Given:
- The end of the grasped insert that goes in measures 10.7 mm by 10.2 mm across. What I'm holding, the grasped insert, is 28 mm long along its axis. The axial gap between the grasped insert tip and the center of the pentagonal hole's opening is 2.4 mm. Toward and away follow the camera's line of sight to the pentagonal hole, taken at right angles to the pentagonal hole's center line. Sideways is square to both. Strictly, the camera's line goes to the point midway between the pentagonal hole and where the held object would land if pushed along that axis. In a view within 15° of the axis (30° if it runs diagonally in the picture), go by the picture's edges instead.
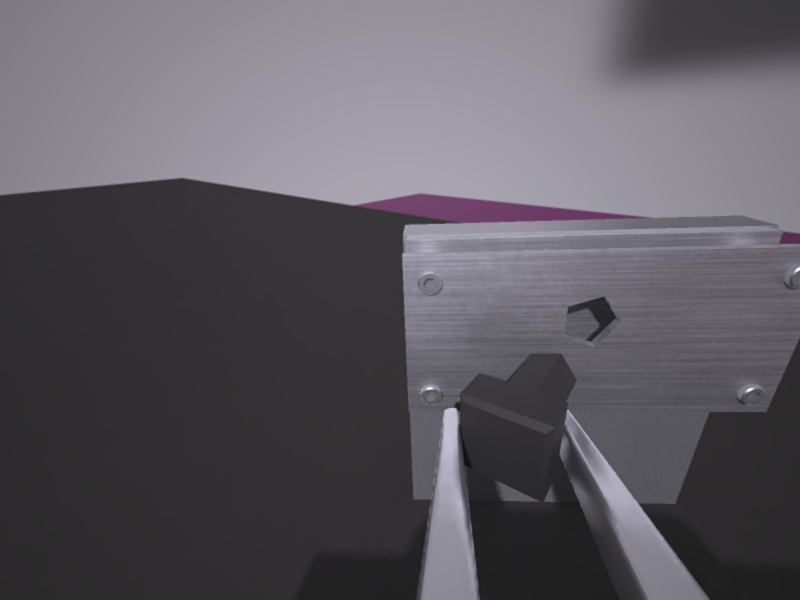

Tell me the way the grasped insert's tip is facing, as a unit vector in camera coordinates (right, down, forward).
[0.58, -0.36, 0.73]
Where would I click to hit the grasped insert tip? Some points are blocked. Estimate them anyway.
[550, 371]
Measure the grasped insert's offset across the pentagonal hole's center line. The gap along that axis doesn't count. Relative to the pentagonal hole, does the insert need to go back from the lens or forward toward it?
Forward toward the lens, 4.3 mm.
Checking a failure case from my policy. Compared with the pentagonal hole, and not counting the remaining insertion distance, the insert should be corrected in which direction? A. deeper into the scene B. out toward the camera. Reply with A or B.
B
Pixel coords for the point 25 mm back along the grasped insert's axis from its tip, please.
[506, 439]
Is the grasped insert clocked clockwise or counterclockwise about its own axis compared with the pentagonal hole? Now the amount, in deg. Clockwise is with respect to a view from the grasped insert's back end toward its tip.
0 deg
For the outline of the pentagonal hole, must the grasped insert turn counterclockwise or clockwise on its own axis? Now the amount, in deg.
0 deg
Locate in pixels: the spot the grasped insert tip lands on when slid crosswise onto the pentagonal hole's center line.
[594, 327]
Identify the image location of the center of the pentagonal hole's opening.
[590, 322]
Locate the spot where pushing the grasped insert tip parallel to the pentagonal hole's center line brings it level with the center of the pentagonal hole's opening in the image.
[547, 365]
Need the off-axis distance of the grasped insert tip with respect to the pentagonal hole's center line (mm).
13.2 mm
